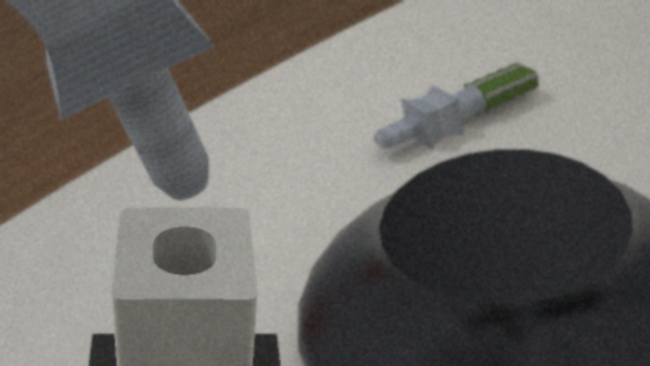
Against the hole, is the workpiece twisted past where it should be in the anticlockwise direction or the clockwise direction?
anticlockwise

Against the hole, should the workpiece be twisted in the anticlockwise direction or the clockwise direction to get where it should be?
clockwise

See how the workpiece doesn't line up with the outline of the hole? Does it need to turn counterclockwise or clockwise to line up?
clockwise

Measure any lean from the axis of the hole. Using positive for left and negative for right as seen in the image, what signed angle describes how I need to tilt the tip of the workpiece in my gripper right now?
22°

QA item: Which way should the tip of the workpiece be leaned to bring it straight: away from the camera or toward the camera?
The tip should be leaned 3° toward the camera.

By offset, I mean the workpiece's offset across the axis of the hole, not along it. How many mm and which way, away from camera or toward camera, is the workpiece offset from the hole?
4.4 mm toward the camera.
